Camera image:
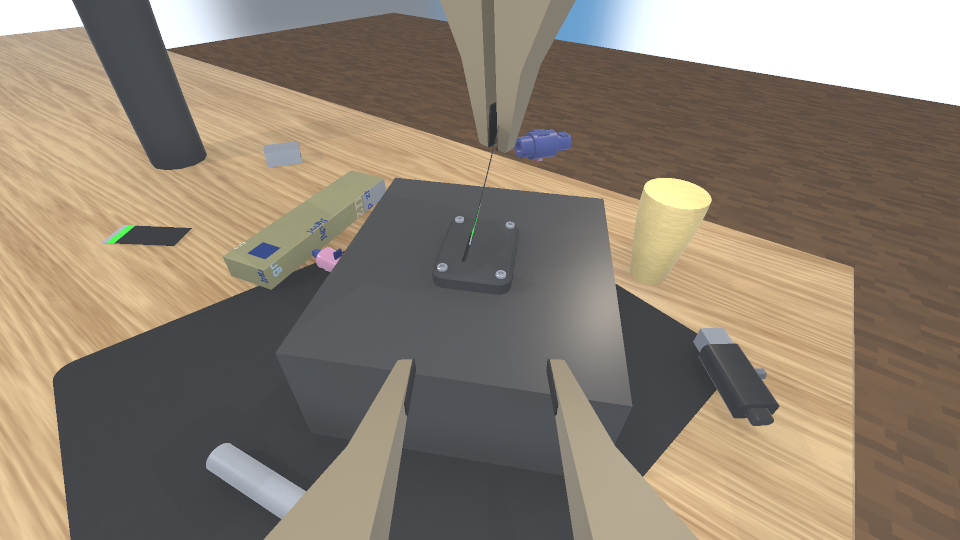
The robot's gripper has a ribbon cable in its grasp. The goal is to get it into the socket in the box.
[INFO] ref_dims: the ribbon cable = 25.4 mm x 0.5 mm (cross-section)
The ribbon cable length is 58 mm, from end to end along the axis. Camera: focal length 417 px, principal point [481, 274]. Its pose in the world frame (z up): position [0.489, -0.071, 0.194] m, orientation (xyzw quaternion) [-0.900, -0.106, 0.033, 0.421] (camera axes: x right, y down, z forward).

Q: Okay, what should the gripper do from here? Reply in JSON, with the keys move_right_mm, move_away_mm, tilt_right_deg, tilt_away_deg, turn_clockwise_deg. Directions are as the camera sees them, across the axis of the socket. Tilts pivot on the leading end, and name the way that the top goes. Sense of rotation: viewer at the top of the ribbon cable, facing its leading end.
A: {"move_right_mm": -2.6, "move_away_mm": 2.1, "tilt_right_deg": -10, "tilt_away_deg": 2, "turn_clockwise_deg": 1}
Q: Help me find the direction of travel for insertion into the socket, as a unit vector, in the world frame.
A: [0.00, 0.00, -1.00]
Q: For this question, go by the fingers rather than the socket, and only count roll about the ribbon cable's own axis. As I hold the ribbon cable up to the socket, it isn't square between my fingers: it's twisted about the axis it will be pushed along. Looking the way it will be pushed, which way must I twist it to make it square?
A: Clockwise
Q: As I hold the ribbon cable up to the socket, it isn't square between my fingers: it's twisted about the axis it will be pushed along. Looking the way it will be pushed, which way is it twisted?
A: Counterclockwise
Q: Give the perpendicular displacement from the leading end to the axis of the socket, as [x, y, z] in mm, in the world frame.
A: [-3.0, 1.5, 0.0]
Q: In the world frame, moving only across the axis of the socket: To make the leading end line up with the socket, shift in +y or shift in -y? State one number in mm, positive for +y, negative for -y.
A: +1
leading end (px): [473, 230]
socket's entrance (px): [468, 246]
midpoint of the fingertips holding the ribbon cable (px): [496, 146]
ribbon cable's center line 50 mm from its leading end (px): [496, 138]
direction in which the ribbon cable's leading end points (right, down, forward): [-0.21, 0.73, 0.65]
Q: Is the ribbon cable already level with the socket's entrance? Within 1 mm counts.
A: no
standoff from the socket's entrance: 11 mm
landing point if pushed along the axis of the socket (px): [473, 248]
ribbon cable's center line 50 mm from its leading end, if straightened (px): [475, 134]
